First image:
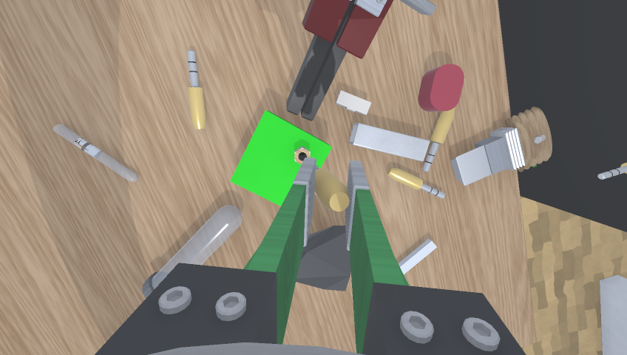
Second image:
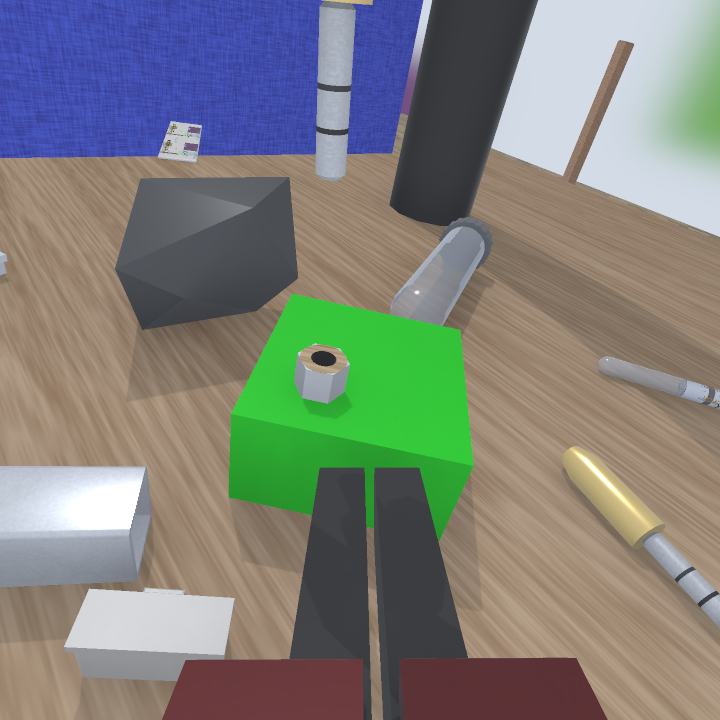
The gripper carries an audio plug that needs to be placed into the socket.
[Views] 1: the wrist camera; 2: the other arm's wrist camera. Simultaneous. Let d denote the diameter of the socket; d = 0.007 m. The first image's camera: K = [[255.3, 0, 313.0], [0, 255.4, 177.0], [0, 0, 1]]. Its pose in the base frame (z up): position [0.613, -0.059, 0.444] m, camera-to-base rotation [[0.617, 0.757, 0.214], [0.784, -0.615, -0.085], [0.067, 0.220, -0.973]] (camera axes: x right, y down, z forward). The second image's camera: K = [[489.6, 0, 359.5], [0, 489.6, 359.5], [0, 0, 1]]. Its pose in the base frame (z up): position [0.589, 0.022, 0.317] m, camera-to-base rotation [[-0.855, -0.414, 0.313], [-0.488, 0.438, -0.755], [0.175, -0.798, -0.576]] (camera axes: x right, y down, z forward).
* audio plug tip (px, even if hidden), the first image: (312, 168)
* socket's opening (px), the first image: (302, 156)
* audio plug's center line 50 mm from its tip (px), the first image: (330, 190)
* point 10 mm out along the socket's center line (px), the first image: (302, 158)
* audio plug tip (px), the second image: (330, 177)
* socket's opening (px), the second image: (323, 358)
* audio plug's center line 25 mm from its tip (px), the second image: (336, 35)
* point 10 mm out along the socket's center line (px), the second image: (328, 327)
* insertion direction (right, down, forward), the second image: [-0.18, 0.80, 0.58]
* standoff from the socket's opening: 48 mm
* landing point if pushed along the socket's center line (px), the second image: (305, 358)
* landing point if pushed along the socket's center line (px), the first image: (308, 157)
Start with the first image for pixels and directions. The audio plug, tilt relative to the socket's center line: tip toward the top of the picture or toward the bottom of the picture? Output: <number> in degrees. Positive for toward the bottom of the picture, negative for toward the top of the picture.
-1
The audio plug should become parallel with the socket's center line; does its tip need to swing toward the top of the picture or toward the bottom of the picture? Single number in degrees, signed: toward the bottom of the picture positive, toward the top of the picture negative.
1
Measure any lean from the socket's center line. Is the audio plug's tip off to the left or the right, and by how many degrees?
The left, 5°
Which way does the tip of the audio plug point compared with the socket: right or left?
Left
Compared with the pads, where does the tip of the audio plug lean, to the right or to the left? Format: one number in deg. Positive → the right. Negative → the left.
-14
